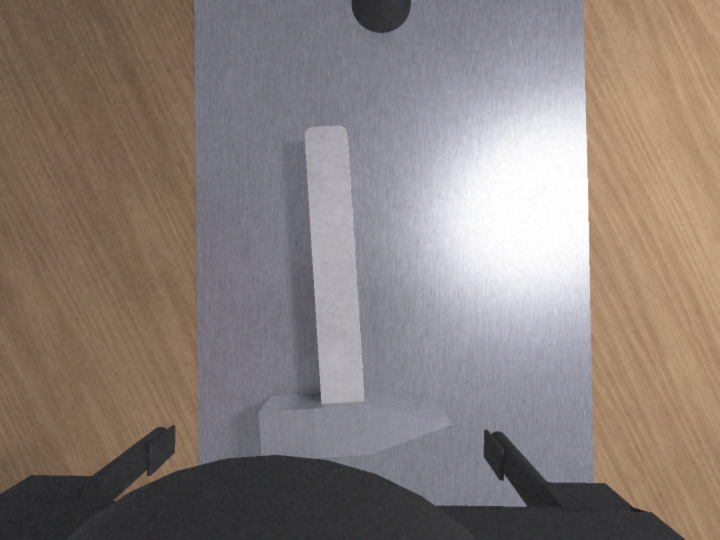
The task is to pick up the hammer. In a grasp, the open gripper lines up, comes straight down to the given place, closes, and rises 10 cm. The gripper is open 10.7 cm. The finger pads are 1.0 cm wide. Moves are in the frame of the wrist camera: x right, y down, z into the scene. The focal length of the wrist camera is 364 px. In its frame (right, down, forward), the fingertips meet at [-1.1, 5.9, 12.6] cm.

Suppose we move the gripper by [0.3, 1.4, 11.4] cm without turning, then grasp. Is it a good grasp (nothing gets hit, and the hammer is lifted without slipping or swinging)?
Yes

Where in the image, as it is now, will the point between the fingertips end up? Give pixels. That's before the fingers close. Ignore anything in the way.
[347, 380]

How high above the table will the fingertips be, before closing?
1.0 cm

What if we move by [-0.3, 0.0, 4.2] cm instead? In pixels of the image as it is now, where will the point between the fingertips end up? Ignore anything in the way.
[331, 398]

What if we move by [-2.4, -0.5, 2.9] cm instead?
[277, 396]

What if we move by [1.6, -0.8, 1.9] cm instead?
[372, 397]

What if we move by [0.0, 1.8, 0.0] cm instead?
[329, 492]
